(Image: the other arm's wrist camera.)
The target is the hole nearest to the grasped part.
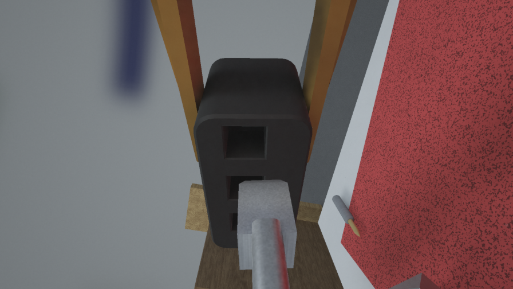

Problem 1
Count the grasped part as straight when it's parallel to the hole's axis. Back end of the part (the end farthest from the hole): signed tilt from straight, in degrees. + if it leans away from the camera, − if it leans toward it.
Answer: -8°
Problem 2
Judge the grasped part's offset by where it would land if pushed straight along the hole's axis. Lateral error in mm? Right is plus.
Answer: 5.9 mm
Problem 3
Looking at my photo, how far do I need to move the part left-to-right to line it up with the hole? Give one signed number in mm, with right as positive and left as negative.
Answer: -5.9 mm
